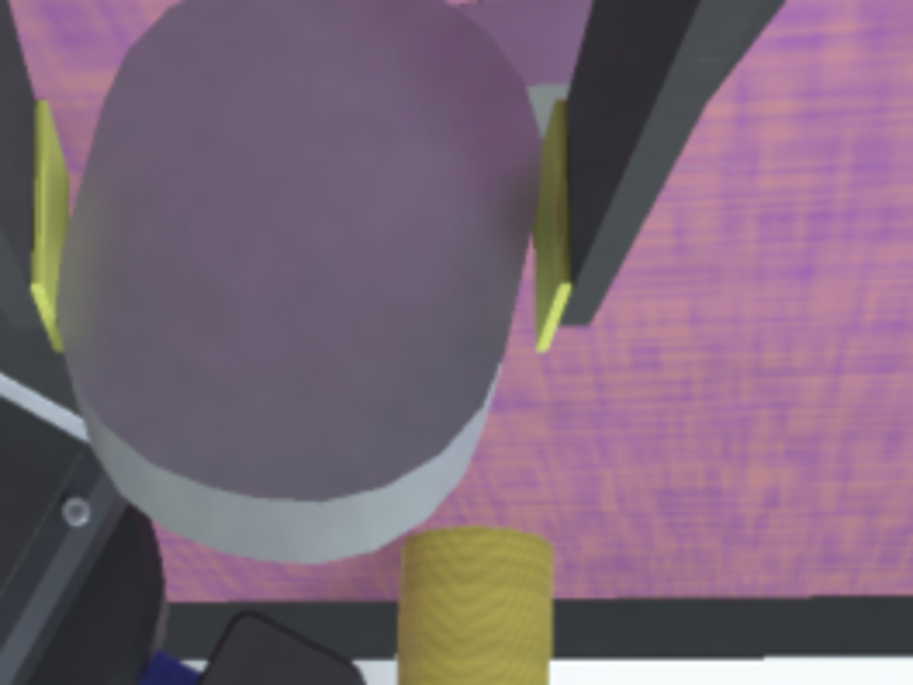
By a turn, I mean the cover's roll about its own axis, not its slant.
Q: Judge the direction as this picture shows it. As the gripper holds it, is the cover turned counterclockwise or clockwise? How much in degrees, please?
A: clockwise, 13°
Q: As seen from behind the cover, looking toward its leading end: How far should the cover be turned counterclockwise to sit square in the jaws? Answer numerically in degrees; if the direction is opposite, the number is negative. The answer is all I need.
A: 13
